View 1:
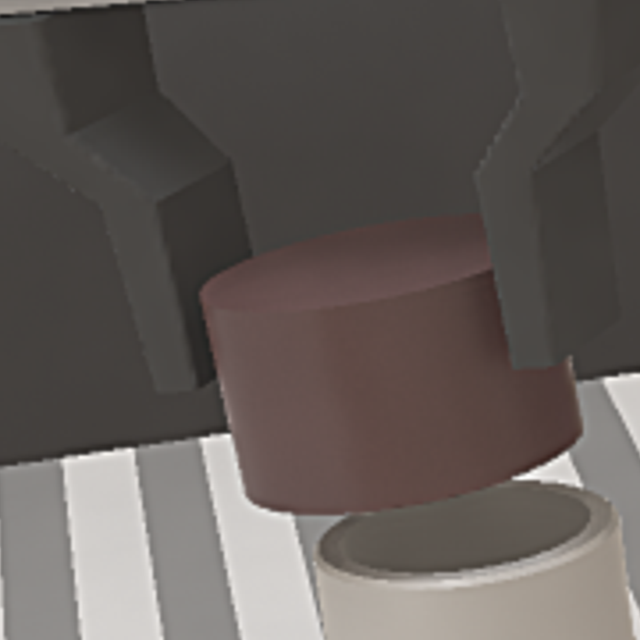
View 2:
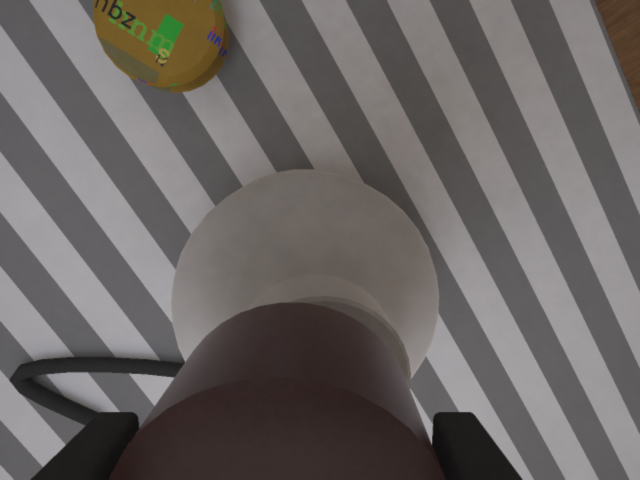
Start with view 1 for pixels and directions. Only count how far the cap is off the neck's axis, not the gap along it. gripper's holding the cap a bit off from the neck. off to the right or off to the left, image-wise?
to the left

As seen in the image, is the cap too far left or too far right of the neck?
Too far left

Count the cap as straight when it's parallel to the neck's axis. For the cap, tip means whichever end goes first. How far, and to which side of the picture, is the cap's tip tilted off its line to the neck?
3.8° to the right

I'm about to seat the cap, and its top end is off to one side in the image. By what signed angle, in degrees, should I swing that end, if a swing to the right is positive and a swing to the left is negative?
3.8°

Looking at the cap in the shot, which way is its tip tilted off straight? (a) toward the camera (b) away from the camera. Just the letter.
a

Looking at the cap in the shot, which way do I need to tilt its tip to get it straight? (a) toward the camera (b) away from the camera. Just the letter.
b

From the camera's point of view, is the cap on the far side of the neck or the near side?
The far side
